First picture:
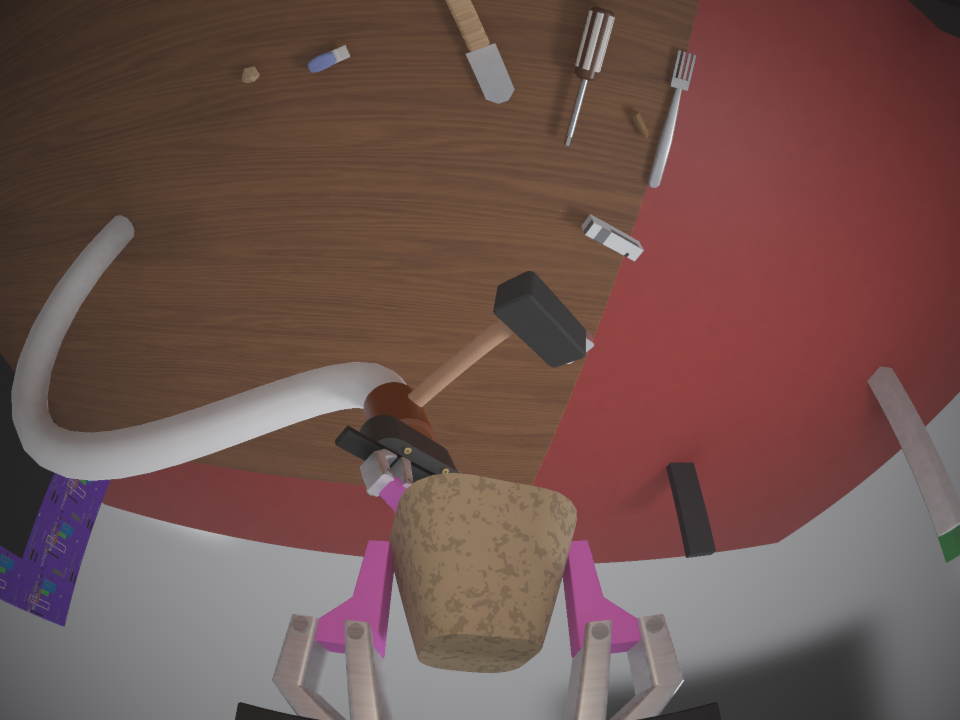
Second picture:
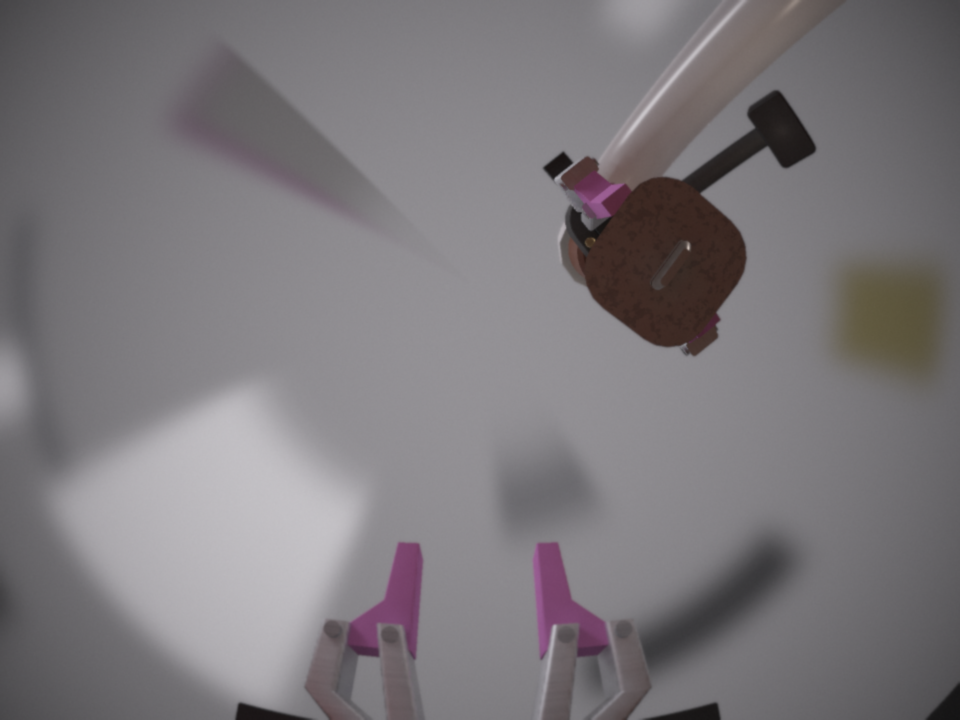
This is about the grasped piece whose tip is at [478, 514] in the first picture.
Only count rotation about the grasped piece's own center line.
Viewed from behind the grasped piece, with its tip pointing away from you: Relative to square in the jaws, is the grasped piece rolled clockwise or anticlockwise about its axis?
clockwise
